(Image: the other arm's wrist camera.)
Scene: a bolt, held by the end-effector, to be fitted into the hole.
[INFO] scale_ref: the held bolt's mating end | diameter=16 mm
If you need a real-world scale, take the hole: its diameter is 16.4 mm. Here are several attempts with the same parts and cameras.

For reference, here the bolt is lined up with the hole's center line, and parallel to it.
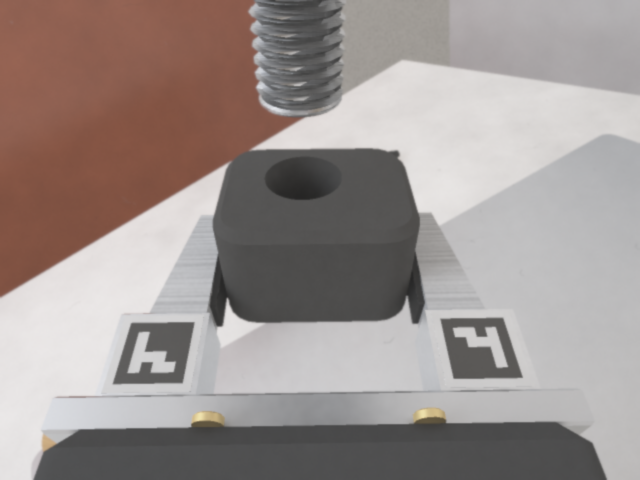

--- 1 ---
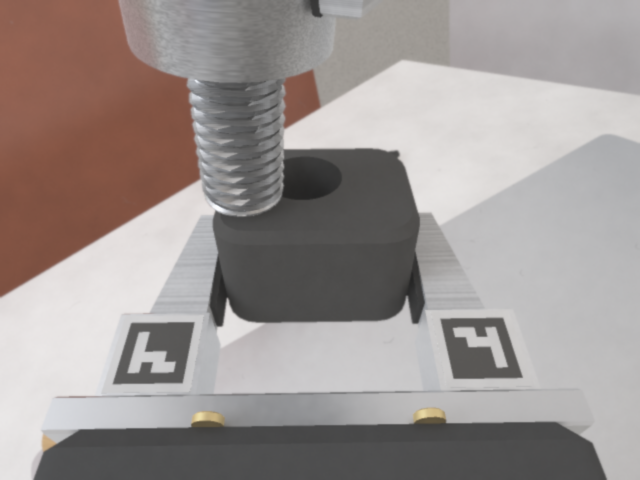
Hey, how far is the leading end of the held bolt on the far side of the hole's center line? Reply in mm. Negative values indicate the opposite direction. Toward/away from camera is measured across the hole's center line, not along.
-5.2
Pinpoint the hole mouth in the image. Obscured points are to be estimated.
(303, 176)
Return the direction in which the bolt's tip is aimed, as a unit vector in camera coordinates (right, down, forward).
[-0.07, 0.71, 0.70]
